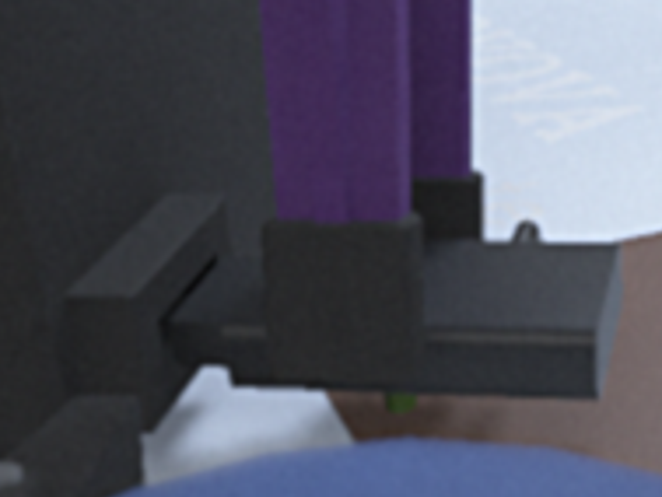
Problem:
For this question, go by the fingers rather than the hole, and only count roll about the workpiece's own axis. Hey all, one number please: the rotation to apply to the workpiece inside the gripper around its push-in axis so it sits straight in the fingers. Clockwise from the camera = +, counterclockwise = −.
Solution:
13°
